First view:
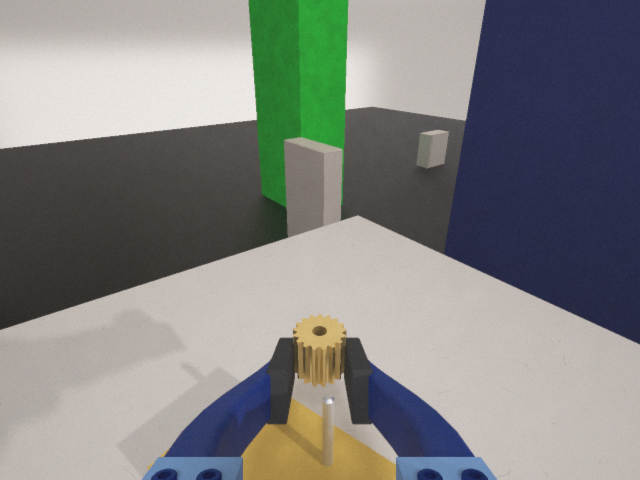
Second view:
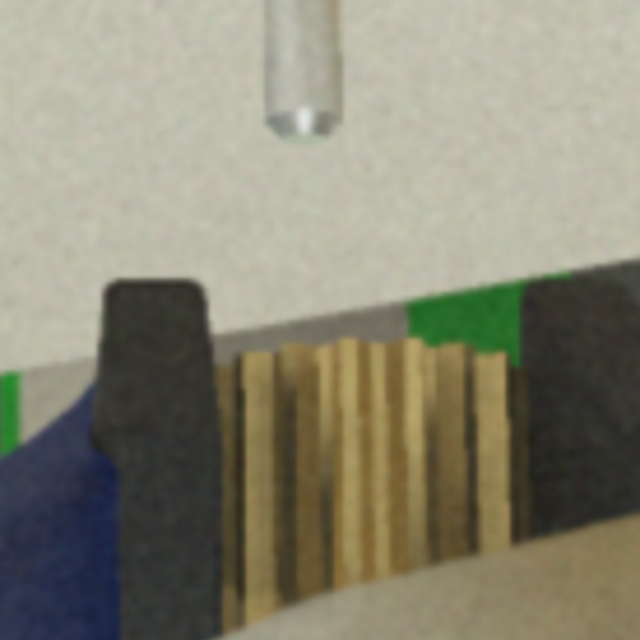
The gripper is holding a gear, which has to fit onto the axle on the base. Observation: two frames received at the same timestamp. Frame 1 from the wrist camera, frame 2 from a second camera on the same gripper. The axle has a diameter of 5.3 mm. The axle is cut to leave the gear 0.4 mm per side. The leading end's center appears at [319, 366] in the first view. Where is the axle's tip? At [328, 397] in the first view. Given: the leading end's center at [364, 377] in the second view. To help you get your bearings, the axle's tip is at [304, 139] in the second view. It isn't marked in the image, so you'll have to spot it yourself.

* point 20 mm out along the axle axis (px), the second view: [307, 425]
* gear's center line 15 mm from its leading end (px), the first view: [319, 340]
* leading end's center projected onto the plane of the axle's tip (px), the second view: [360, 147]
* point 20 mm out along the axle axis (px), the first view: [328, 363]
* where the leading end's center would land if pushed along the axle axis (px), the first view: [319, 393]
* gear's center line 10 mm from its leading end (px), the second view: [366, 522]
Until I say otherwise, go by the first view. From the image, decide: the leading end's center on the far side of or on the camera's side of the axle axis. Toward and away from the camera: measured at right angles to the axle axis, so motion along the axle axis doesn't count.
far side
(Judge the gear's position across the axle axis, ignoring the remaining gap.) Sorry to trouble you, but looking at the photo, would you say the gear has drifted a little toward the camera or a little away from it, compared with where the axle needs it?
away
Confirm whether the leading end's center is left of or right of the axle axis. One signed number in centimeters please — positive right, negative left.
-0.4
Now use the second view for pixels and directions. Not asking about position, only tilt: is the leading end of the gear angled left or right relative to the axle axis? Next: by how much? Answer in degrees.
0°
